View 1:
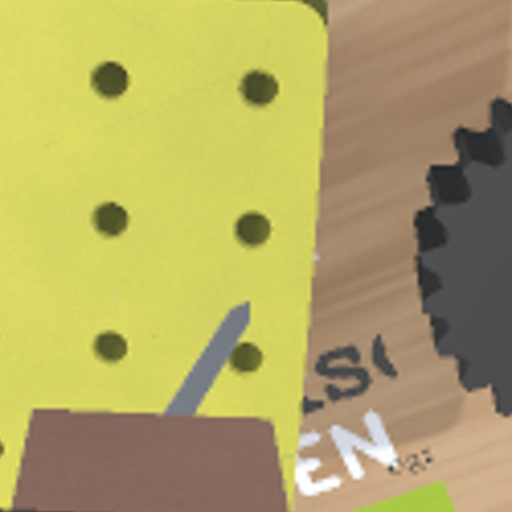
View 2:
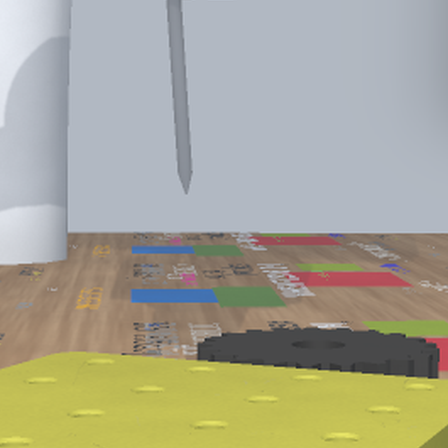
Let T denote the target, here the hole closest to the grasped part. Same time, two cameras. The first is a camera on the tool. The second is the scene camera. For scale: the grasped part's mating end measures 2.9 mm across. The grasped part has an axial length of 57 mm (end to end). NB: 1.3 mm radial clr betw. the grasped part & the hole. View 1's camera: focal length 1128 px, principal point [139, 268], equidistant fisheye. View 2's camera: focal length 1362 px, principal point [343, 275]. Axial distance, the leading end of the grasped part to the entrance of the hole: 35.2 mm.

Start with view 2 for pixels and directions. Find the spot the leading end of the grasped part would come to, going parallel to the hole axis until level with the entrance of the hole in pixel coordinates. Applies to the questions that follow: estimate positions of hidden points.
[185, 367]
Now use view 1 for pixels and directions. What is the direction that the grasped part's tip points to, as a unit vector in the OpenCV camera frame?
[0.34, -0.39, 0.86]
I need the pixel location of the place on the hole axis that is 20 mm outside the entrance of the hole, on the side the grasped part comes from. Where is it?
[243, 282]
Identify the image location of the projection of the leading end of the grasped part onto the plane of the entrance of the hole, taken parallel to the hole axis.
[264, 207]
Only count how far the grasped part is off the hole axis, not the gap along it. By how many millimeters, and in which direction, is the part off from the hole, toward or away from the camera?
4 mm toward the camera
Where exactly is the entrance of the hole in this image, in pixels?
[253, 230]
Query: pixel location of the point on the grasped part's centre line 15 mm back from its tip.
[214, 356]
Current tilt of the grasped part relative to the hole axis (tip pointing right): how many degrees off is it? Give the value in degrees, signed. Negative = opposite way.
10
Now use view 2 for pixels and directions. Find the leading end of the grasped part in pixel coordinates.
[186, 194]
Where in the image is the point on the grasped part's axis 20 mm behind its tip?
[180, 94]
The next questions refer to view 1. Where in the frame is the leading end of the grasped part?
[247, 303]
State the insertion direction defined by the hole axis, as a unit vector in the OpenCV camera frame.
[0.16, -0.39, 0.90]
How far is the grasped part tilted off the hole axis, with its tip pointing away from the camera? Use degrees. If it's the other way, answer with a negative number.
-2
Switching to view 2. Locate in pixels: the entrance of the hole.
[200, 369]
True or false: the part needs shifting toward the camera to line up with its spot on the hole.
True
